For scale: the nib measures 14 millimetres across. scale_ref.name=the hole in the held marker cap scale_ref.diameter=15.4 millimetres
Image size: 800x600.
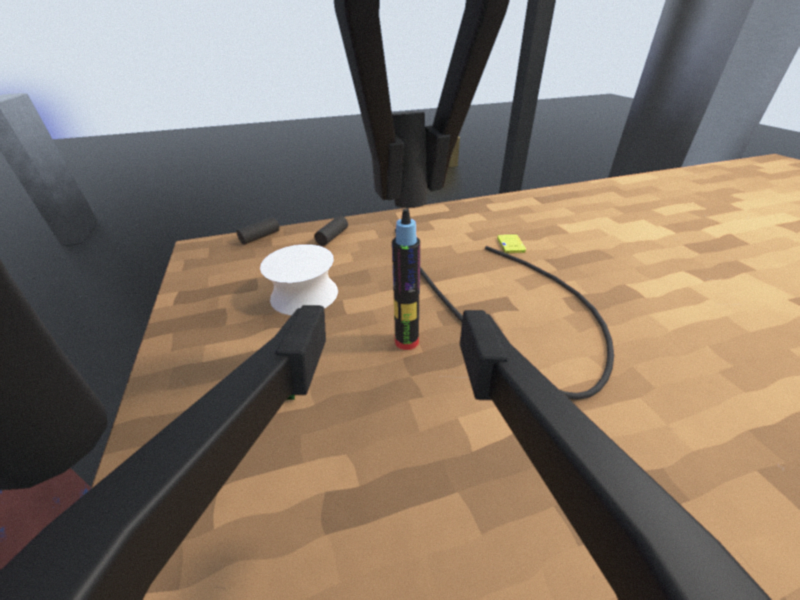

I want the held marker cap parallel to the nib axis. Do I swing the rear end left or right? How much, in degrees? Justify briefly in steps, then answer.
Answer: Bottom at [411, 203]
30 mm back along its center line: [408, 148]
If it were straight, that would be at [411, 149]
The difference has a component of 2.8 px left
At about 1.88 px/mm, that's 2.8 / 1.88 = 1.5 mm
Its rear end leans asin(1.5 / 30) = 3° that way, so its bottom points right
Answer: 3° right
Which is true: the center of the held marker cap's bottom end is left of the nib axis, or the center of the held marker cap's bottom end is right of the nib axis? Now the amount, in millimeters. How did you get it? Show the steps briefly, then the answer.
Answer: Bottom at [411, 203], nib at [405, 209]
Gap along the axis ≈ 12.0 mm
Pushed straight on, it lands at [411, 223]
Its miss has a component of 5.1 px right
Scale that way ≈ 1.62 px/mm
Offset = 5.1 / 1.62 = 3.1 mm
Answer: 3.1 mm right
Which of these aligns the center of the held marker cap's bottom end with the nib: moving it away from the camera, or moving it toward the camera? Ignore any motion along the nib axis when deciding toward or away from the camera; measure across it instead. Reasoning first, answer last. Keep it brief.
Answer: Bottom at [411, 203], nib at [405, 209]
Gap along the axis ≈ 12.0 mm
Pushed straight on, it lands at [411, 223]
Its miss has a component of 13.2 px toward the camera
Scale that way ≈ 0.69 px/mm
Offset = 13.2 / 0.69 = 19.1 mm
Answer: Away
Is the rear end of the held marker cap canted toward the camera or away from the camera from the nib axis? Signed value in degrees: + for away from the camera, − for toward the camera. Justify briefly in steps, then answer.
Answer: Bottom at [411, 203]
30 mm back along its center line: [408, 148]
If it were straight, that would be at [411, 149]
The difference has a component of 2.1 px away from the camera
At about 0.53 px/mm, that's 2.1 / 0.53 = 4.0 mm
Its rear end leans asin(4.0 / 30) = 8° that way, so its bottom points toward the camera
Answer: 8
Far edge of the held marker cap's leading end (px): [411, 199]
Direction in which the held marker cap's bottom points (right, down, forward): [0.07, 0.87, 0.49]
